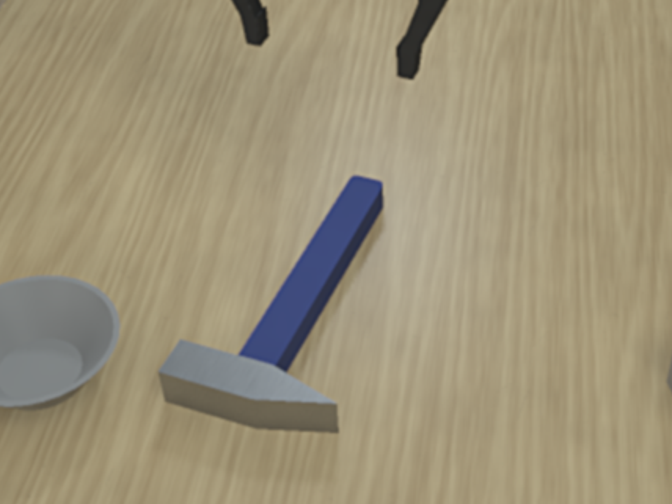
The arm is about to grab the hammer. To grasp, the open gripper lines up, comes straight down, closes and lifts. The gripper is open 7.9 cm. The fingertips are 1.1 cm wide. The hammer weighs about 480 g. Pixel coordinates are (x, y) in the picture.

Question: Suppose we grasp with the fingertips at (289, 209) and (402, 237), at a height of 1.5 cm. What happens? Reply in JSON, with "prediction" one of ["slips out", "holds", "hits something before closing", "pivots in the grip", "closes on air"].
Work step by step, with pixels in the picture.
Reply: Way in: clear.
The fingers overlap it by 0.4 cm from their tips.
Width at the pads: 2.3 cm
Once gripped, the pads press on it head-on.
Weight: about 480 g
Center of mass: (246, 376), 13.7 cm horizontally from the middle of where it's gripped
That's more twist than the pads can resist.
Answer: {"prediction": "pivots in the grip"}
